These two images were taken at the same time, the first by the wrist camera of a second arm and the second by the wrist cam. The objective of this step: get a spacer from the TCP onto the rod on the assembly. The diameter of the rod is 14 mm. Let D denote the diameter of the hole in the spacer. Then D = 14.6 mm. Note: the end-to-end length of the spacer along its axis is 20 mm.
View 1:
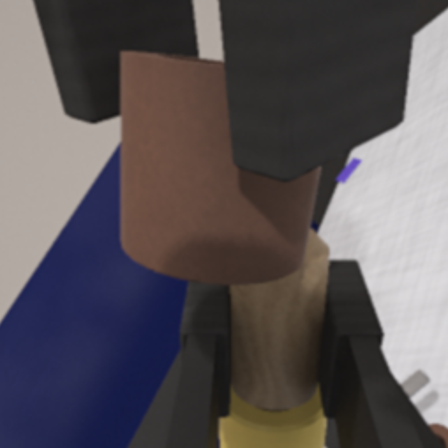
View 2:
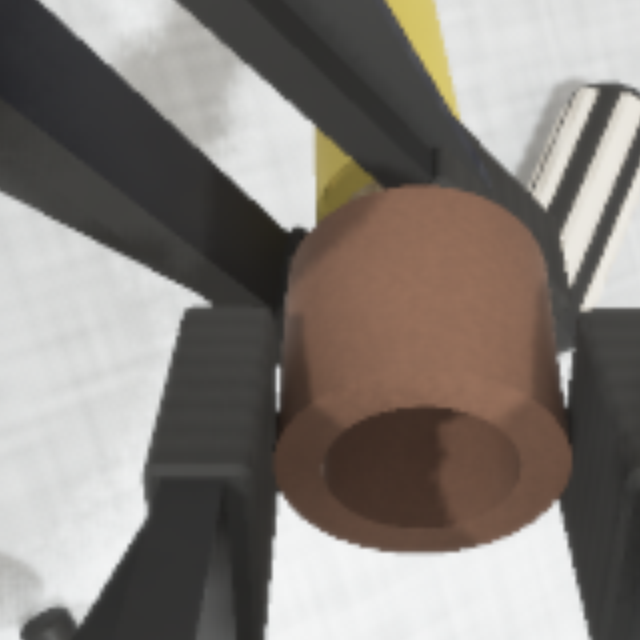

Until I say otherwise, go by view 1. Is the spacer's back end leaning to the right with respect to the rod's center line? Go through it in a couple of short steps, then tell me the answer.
Leading end at (213, 247)
10 mm back along its center line: (221, 162)
If it were straight, that would be at (211, 162)
The difference has a component of 9.8 px to the right
At about 9.0 px/mm, that's 9.8 / 9.0 = 1.1 mm
Its back end leans asin(1.1 / 10) = 6° that way, so its leading end points to the left
=> yes
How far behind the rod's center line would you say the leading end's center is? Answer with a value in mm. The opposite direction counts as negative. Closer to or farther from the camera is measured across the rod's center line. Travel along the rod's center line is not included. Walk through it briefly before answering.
View 1: leading end at (213, 247), rod at (280, 233)
View 2: leading end at (416, 286), rod at (419, 387)
Let g be the gap along the axis, d the offset away from view 1's camera, and s the offset to the right in view 1
s ≈ -8.5 mm
In view 1 it looks -1.9 mm out along the axis: 0.94 g + 0.33 d + 0.02 s = -1.9
In view 2 it looks 0.9 mm across the axis (right is positive): 0.59 d - 0.81 s = 0.9
Solving: g = 1.7 mm, d = -10.1 mm
=> -10.1
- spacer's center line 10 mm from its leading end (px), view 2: (419, 373)
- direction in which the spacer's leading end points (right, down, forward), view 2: [0.02, -0.76, 0.65]
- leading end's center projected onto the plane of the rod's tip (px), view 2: (415, 274)
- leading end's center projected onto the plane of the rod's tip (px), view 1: (214, 261)
